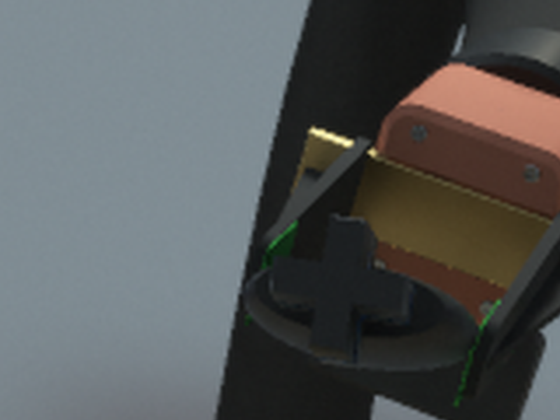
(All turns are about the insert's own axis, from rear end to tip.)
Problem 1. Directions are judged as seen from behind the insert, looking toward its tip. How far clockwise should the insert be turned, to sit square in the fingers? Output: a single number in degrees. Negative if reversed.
-13
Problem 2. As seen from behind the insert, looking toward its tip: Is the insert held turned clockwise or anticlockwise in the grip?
Clockwise
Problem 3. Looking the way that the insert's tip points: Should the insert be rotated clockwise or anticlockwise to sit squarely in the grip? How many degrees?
13 deg anticlockwise
